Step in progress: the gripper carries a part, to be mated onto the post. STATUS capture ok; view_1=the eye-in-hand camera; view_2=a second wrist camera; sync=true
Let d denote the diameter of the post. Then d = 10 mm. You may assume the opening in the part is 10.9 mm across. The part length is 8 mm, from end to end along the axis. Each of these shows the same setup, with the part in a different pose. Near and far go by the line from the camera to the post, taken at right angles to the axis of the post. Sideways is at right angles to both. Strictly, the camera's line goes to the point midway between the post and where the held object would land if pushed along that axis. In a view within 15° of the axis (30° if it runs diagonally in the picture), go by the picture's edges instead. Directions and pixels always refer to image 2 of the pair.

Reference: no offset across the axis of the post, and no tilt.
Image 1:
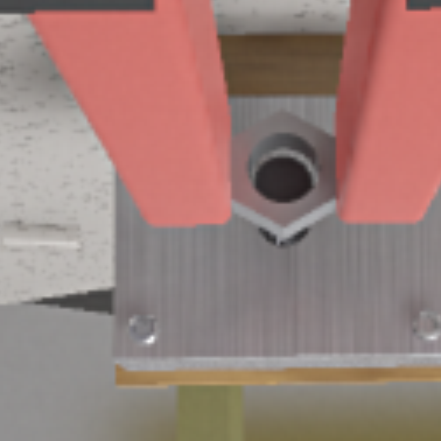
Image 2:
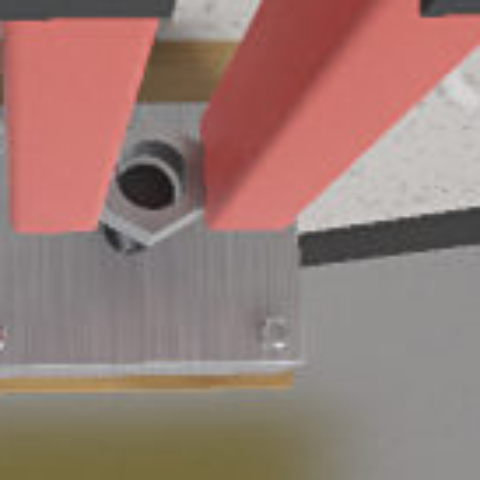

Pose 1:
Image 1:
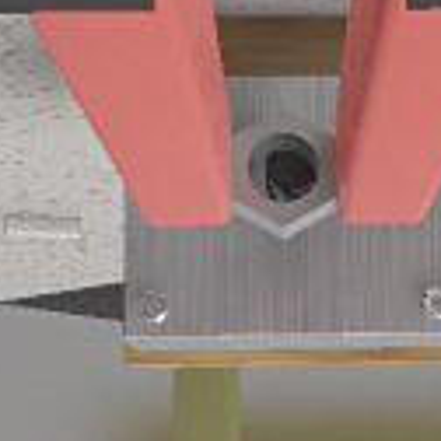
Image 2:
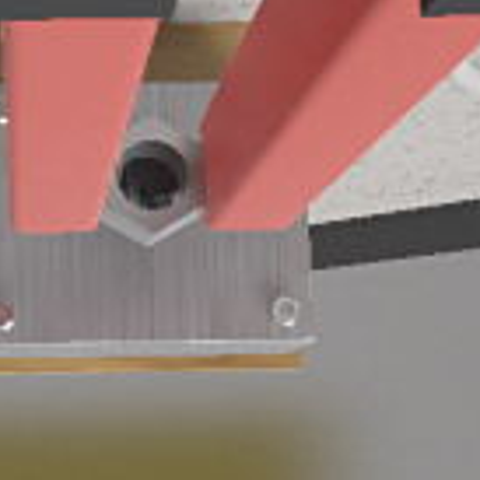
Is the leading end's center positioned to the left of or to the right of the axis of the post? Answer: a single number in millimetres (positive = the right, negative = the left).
-0.1
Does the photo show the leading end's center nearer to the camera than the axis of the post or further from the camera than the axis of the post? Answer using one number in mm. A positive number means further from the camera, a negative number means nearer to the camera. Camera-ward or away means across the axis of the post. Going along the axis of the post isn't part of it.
-4.6
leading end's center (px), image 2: [145, 190]
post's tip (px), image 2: [157, 165]
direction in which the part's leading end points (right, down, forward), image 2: [-0.03, 0.15, 0.99]

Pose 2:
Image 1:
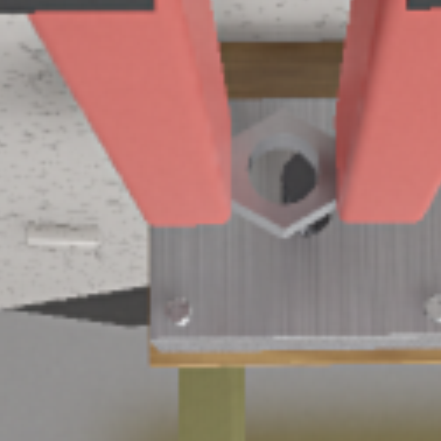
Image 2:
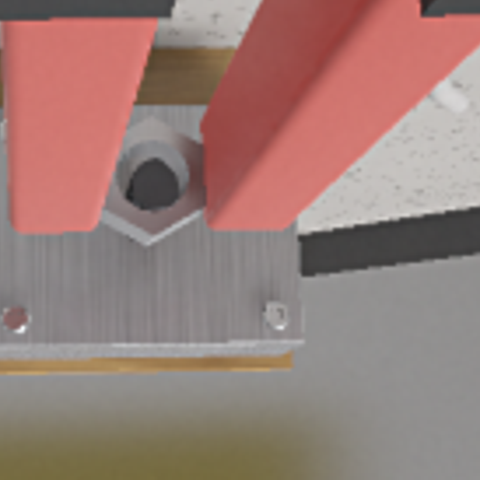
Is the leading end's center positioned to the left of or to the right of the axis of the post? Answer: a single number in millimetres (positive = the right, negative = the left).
-1.8
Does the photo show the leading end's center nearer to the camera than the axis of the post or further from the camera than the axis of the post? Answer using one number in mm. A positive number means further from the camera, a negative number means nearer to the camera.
-7.2
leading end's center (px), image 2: [144, 189]
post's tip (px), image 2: [158, 183]
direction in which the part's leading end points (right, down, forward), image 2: [-0.04, 0.10, 0.99]

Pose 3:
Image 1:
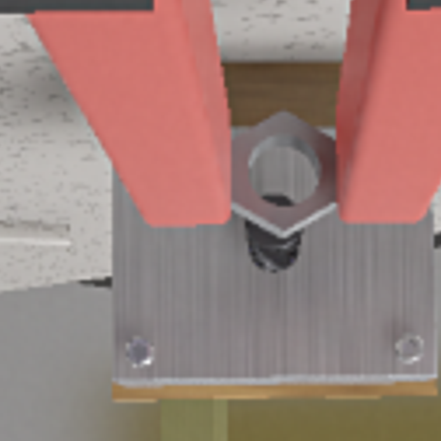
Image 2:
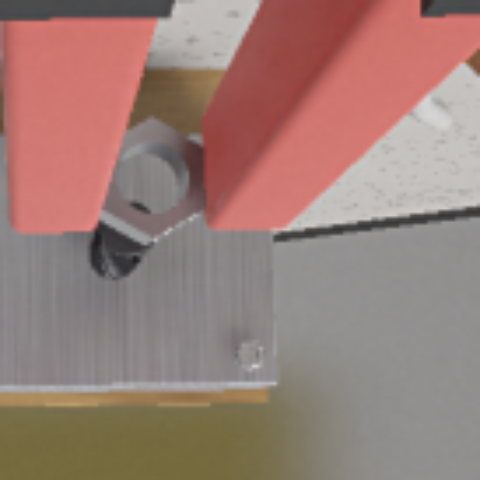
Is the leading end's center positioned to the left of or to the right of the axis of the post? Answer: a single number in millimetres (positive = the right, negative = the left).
1.1
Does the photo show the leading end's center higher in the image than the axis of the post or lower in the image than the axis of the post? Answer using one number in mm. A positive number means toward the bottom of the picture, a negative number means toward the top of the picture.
-4.2
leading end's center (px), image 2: [143, 187]
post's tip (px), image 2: [128, 228]
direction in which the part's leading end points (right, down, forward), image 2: [-0.07, 0.05, 1.00]

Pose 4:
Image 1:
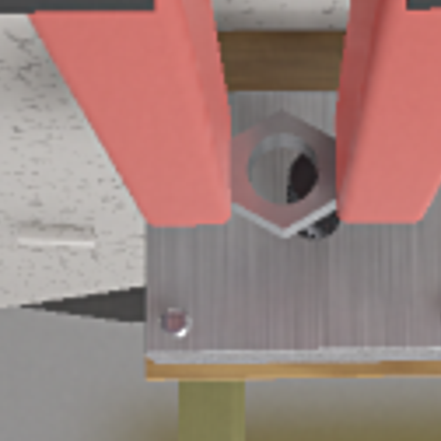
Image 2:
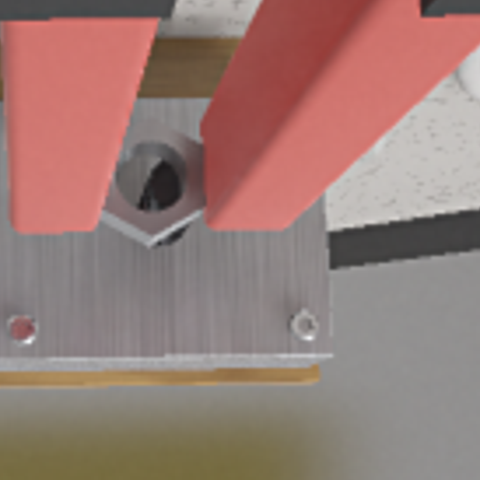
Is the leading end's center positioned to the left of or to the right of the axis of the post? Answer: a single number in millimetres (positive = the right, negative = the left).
-4.4
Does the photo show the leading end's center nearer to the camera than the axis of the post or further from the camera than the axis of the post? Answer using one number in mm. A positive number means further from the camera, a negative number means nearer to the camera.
-3.6
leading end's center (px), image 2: [146, 188]
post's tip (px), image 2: [179, 183]
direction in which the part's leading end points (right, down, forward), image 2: [-0.01, 0.09, 1.00]

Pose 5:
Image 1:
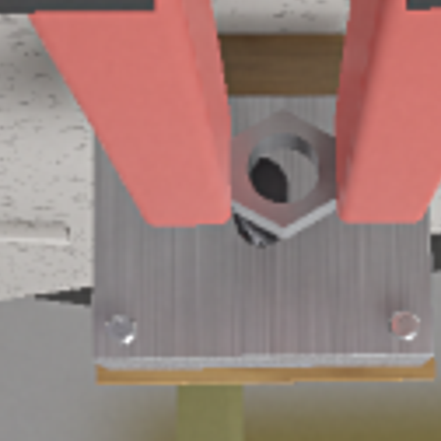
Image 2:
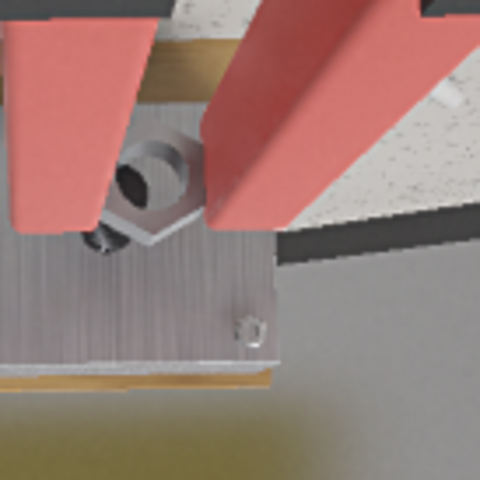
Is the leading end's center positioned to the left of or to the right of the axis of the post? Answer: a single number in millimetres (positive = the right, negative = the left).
3.9
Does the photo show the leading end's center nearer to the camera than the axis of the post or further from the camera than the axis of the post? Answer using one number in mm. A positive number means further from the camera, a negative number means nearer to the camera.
1.5
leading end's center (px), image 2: [145, 189]
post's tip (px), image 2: [118, 192]
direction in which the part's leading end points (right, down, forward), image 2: [-0.01, 0.12, 0.99]
